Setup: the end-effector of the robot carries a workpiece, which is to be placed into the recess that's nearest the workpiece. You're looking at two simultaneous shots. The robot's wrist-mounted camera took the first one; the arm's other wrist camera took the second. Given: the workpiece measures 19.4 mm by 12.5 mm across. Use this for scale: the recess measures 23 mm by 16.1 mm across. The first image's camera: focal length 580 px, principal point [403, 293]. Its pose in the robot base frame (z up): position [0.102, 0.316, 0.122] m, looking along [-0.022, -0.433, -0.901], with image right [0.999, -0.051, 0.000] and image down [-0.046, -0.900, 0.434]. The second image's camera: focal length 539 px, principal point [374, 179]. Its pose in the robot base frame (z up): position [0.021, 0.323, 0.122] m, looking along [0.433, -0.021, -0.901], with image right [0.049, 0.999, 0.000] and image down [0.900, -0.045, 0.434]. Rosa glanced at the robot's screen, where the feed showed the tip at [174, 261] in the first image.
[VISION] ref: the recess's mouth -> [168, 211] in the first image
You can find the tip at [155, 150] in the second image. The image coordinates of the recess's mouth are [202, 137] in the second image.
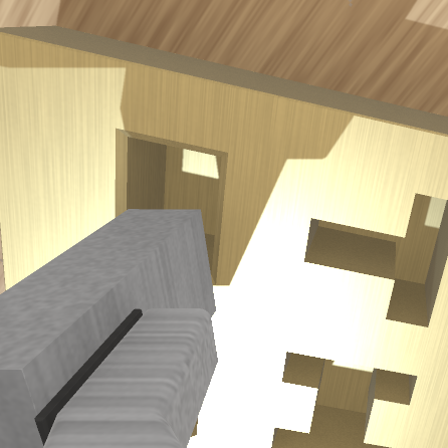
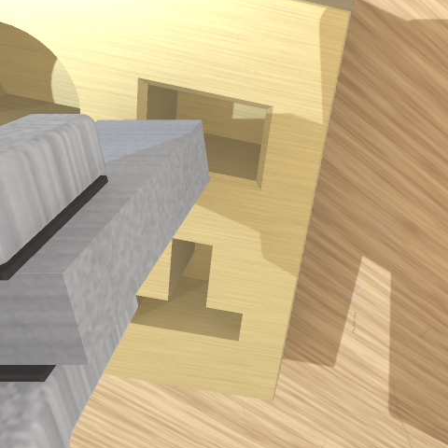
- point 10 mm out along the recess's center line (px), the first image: [146, 230]
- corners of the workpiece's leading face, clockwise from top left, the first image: [128, 208], [200, 209], [216, 310], [149, 309]
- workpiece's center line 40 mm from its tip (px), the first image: [45, 391]
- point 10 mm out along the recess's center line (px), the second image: [186, 157]
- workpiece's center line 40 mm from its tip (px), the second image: [38, 268]
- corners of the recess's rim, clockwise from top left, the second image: [145, 86], [265, 111], [254, 183], [142, 161]
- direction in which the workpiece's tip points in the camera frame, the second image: [-0.01, -0.42, 0.91]
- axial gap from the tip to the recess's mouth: 4.3 mm
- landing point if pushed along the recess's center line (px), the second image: [163, 142]
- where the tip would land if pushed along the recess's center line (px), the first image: [182, 252]
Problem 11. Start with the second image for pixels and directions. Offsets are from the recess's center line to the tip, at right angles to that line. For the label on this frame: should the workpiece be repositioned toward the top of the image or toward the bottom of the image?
Top
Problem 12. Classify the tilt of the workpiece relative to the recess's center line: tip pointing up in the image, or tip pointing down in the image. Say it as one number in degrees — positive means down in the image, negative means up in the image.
1
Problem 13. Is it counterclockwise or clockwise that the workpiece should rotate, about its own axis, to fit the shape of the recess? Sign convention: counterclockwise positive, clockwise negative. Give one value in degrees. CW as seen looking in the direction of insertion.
-13
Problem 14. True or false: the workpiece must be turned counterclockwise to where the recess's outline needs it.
False
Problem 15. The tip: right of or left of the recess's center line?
left
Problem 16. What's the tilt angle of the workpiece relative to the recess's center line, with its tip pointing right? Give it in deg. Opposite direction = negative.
0
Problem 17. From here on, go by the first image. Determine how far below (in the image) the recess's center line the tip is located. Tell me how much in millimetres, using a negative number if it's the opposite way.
7.9
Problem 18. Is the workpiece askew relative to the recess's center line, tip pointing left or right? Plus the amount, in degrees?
right, 1°
